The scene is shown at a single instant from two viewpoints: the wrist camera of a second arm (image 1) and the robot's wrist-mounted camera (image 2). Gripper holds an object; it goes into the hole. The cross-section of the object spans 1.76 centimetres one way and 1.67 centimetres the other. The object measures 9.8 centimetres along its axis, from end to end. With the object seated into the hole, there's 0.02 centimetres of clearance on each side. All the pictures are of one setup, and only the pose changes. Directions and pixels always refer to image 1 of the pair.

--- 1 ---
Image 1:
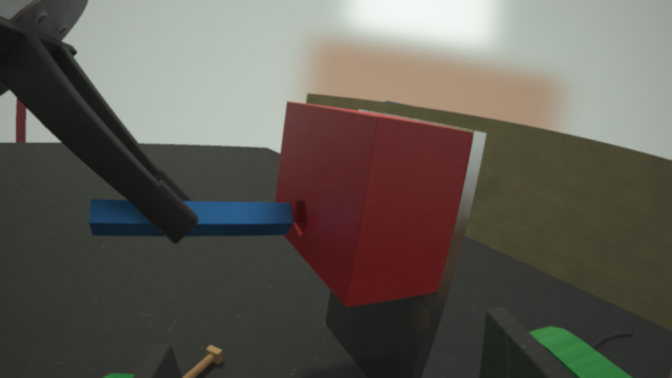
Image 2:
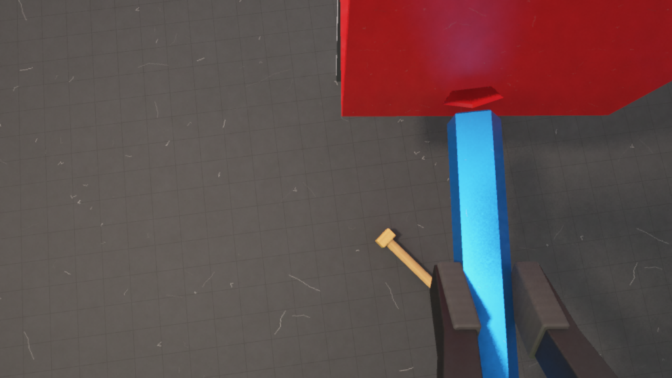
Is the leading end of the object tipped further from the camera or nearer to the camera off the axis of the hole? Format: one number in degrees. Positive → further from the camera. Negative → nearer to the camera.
0

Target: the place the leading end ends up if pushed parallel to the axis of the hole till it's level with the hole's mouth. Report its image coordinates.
(300, 217)

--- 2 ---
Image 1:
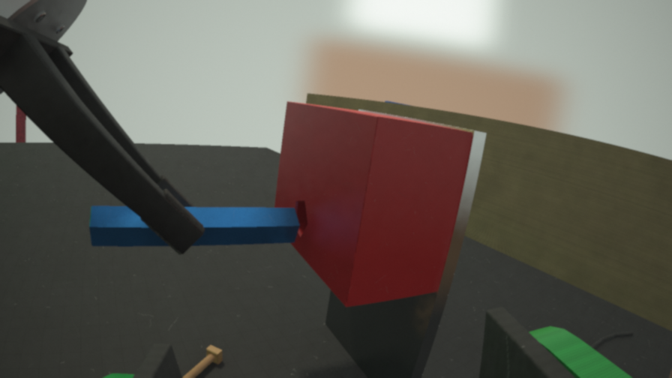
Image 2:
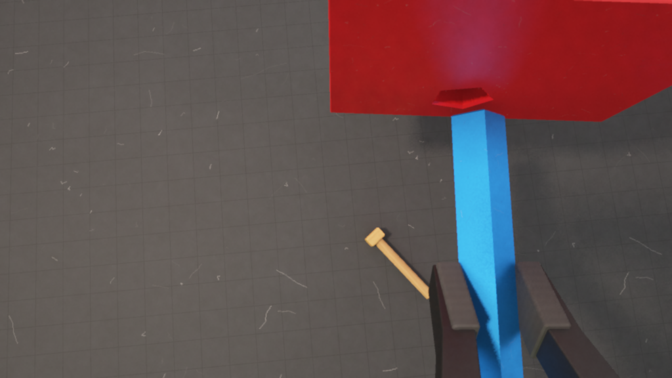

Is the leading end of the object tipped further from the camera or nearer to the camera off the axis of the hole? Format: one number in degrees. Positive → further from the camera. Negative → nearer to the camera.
2

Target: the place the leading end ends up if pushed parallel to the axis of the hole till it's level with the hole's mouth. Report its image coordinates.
(303, 224)
